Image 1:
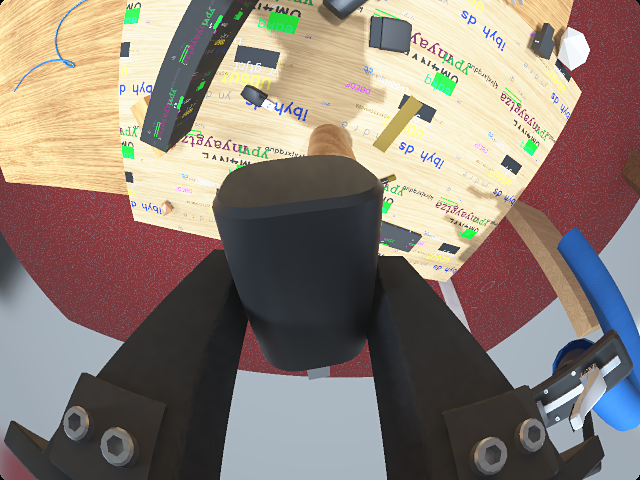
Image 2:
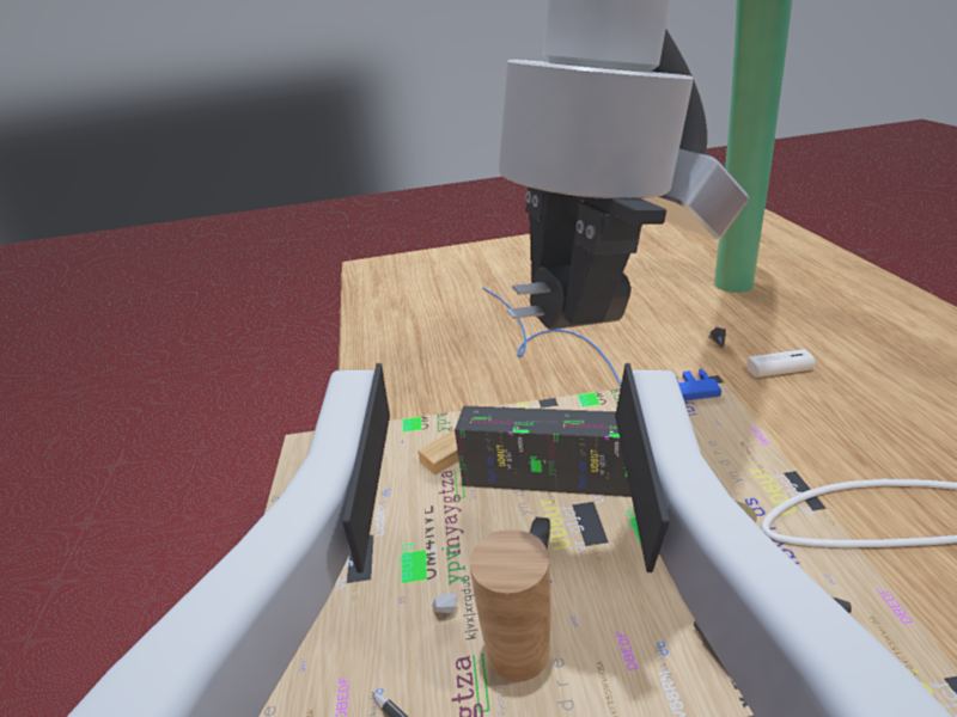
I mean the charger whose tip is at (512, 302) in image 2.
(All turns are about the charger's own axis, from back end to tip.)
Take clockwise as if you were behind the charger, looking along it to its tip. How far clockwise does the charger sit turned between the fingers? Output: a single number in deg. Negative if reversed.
-10

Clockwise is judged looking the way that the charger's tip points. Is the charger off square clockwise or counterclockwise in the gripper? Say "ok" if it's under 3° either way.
Counterclockwise

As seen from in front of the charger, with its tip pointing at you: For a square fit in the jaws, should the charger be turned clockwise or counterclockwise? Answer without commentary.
Counterclockwise

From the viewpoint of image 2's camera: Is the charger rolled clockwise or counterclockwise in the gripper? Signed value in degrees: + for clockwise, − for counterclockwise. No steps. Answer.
10
